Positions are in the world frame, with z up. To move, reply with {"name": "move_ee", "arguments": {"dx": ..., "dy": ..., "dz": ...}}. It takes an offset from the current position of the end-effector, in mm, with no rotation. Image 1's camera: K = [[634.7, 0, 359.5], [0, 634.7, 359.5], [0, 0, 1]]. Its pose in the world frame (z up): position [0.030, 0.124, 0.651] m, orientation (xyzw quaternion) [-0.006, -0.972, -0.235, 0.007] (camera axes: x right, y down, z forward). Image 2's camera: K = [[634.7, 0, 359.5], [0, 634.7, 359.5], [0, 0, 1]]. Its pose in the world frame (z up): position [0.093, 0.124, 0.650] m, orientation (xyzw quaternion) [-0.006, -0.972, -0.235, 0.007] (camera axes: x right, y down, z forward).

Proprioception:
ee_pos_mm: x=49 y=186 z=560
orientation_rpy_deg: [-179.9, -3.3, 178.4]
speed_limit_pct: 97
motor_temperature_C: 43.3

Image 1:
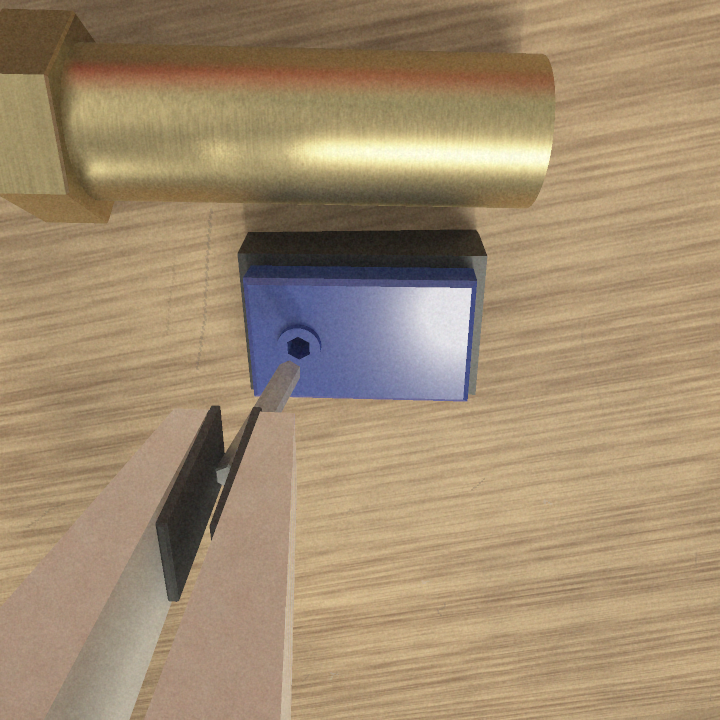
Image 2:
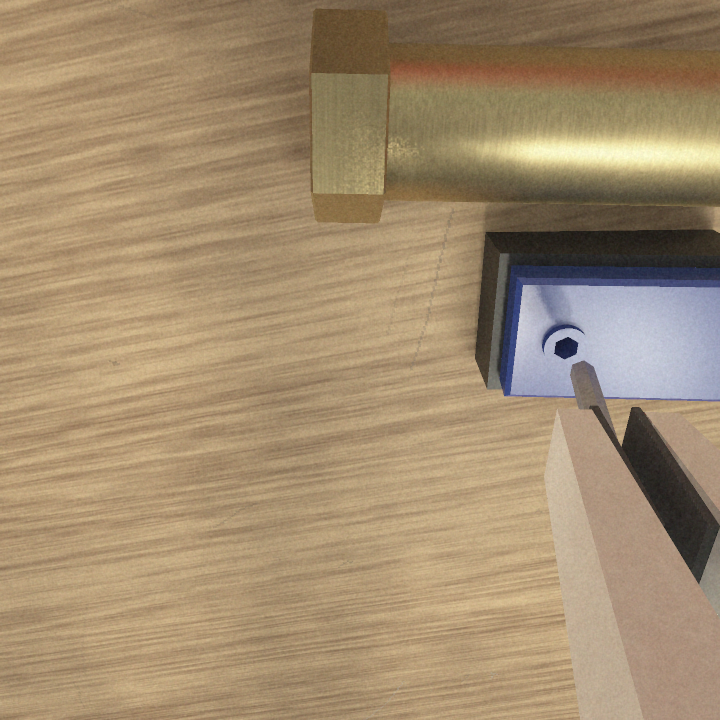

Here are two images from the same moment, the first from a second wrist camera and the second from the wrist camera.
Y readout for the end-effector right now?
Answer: 186 mm

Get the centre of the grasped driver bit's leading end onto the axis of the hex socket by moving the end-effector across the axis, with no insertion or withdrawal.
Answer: {"name": "move_ee", "arguments": {"dx": 0, "dy": 1, "dz": 0}}

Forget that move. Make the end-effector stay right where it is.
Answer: {"name": "move_ee", "arguments": {"dx": 0, "dy": 0, "dz": 0}}
